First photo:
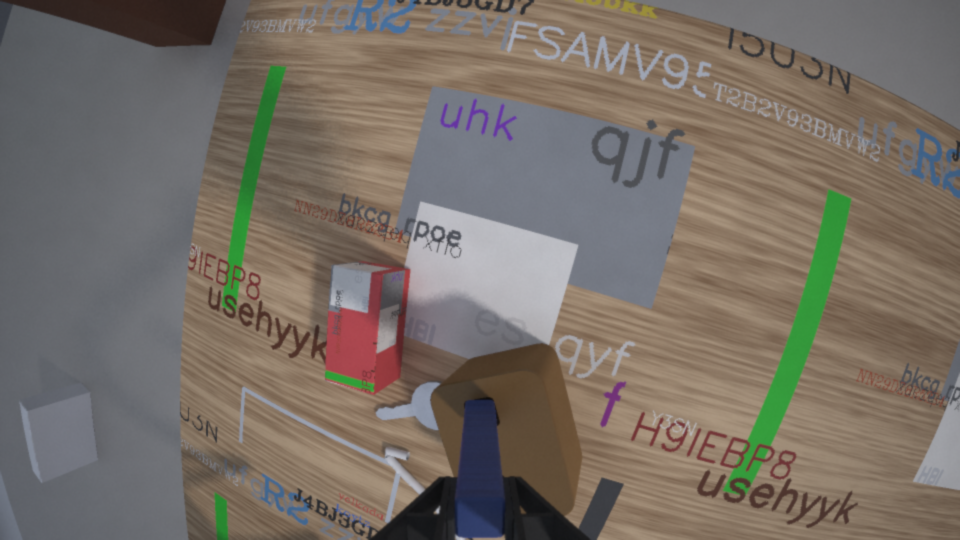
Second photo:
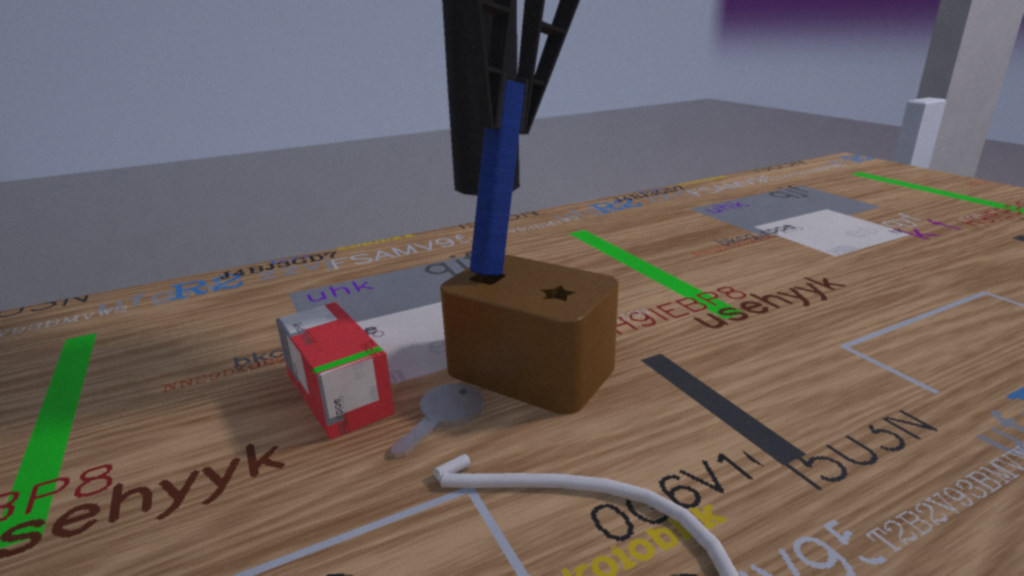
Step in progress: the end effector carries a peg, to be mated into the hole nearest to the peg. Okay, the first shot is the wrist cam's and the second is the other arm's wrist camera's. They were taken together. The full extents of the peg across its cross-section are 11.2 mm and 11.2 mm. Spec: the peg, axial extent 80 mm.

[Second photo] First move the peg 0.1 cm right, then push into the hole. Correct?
Not yet. Tilt the peg's tail end 9° left and 14° towards the camera, pivoting on its tip. Roll it 15° counterclockwise, as seen from its tail end. Then make that move, and guide it straight in.
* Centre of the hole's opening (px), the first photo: (481, 413)
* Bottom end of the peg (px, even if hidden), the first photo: (479, 413)
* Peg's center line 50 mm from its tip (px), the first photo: (479, 465)
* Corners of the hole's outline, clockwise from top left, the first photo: (462, 401), (492, 395), (501, 425), (471, 430)
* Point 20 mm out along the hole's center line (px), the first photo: (466, 433)
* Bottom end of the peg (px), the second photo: (485, 273)
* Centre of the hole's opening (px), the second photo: (487, 277)
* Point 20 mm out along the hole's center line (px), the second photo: (485, 234)
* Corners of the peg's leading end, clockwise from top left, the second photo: (469, 271), (487, 270), (501, 275), (484, 275)
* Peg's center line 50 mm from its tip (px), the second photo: (499, 157)
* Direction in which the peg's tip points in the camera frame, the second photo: [-0.12, 0.97, 0.19]
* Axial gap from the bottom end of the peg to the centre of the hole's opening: 0.2 cm
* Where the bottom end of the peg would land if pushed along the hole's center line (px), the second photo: (486, 276)
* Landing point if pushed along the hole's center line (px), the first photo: (481, 411)
